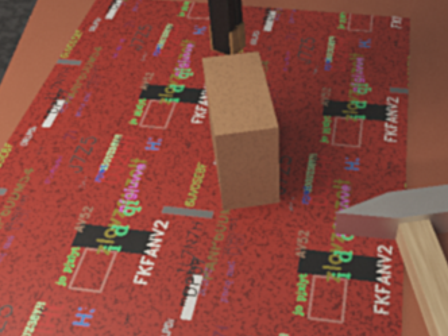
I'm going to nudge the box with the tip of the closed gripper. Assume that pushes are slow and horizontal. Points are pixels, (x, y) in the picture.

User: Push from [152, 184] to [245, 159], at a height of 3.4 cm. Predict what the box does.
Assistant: It slides, and turns counterclockwise by about 30° (seen from above).
